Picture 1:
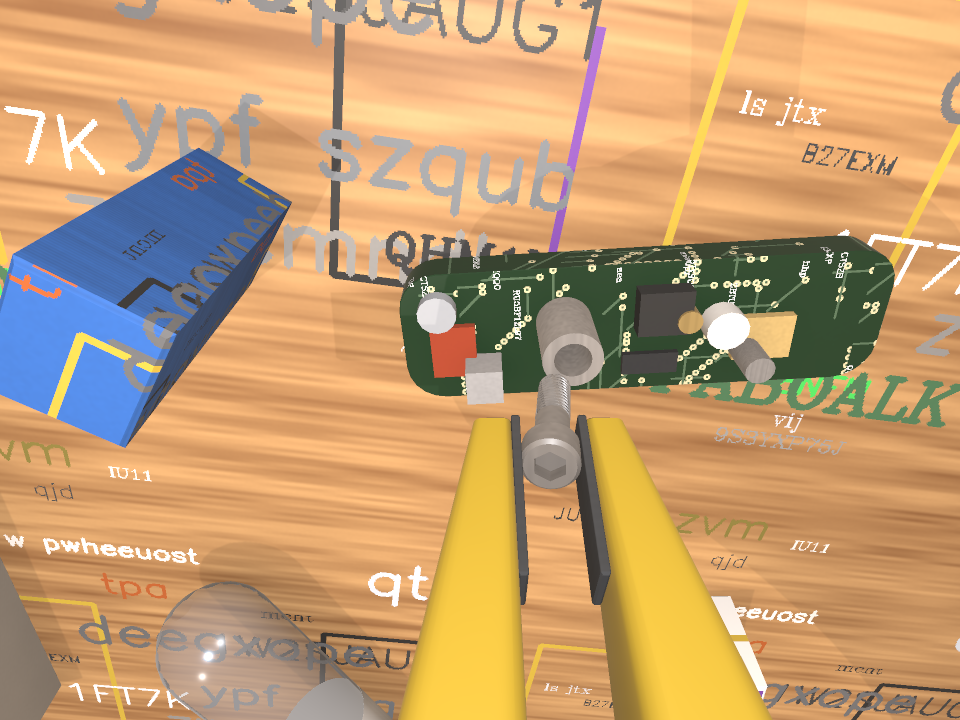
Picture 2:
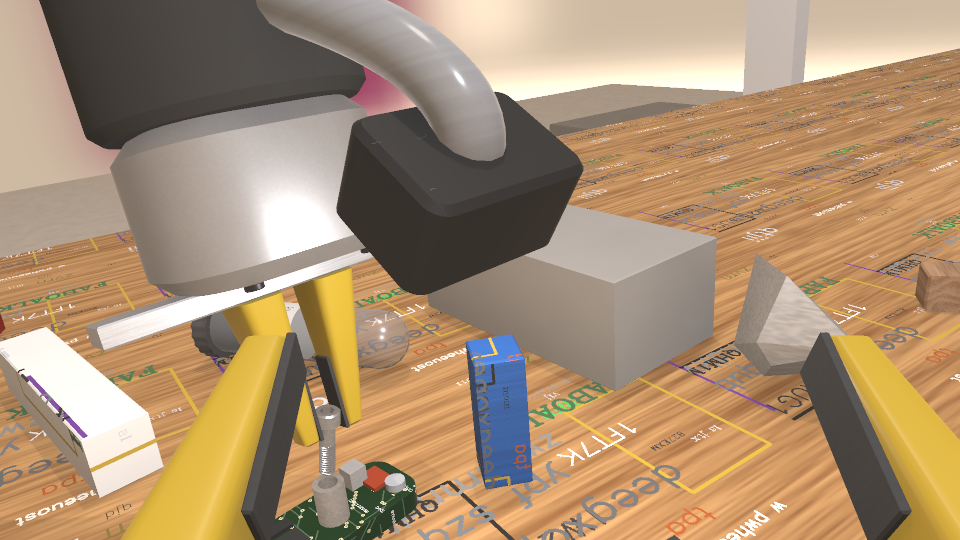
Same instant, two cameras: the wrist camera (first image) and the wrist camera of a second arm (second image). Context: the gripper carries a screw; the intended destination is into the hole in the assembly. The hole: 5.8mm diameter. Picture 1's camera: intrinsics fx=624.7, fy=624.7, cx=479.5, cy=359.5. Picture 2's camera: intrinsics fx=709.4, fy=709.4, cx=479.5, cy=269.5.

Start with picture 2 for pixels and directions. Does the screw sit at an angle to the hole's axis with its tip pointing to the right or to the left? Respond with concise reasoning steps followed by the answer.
Tip at (327, 470)
20 mm back along its center line: (327, 412)
If it were straight, that would be at (316, 413)
The difference has a component of 10.8 px to the right
At about 3.55 px/mm, that's 10.8 / 3.55 = 3.0 mm
Its tail end leans asin(3.0 / 20) = 9° that way, so its tip points to the left
Answer: left
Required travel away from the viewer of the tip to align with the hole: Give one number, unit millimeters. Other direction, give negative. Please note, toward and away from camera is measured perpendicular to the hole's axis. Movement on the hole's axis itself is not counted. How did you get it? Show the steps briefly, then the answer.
Picture 2: tip at (327, 470), hole at (327, 482)
Picture 1: tip at (554, 387), hole at (573, 360)
Let g be the gap along the axis, d the offset away from picture 2's camera, and s the offset to the right in picture 2
s ≈ 0.4 mm
In picture 2 it looks 3.4 mm out along the axis: 0.82 g + 0.58 d = 3.4
In picture 1 it looks -3.7 mm across the axis (right is positive): -0.66 d - 0.75 s = -3.7
Solving: g = 0.5 mm, d = 5.2 mm
Answer: -5.2
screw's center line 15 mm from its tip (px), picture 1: (551, 441)
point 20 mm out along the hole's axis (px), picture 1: (593, 443)
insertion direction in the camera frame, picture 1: [0.00, -0.51, 0.86]
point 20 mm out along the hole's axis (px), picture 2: (316, 424)
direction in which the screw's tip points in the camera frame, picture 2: [-0.07, 0.94, 0.32]
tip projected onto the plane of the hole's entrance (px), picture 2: (327, 472)
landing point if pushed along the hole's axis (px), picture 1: (554, 385)
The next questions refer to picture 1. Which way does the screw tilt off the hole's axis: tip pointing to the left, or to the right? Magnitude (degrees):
6° right
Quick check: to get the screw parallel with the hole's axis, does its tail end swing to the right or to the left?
right
